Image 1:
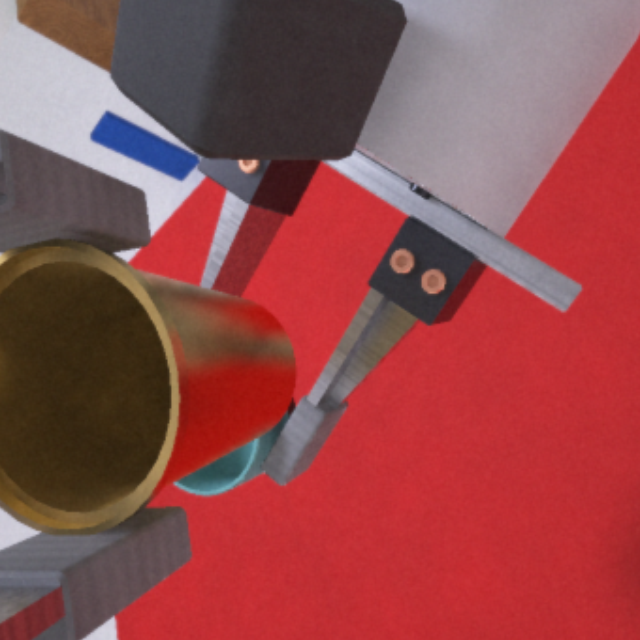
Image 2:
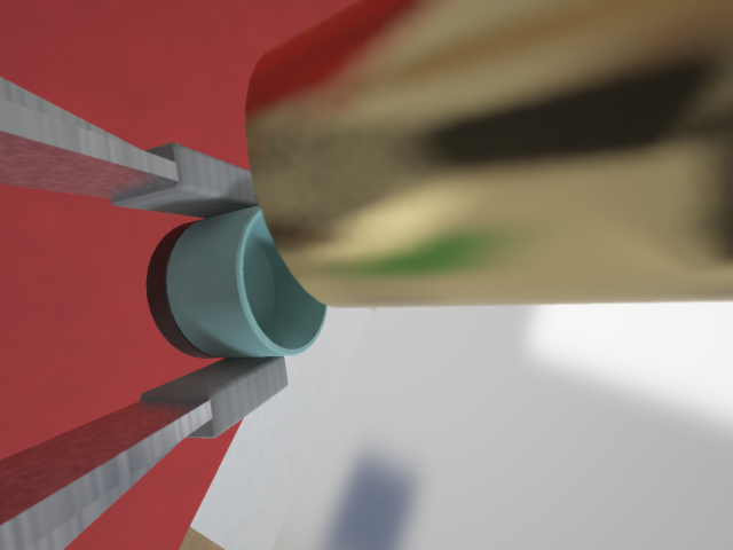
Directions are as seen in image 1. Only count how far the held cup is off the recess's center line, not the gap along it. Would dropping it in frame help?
Yes
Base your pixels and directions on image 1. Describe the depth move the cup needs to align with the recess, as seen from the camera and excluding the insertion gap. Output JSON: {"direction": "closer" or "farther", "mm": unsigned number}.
{"direction": "farther", "mm": 27.2}
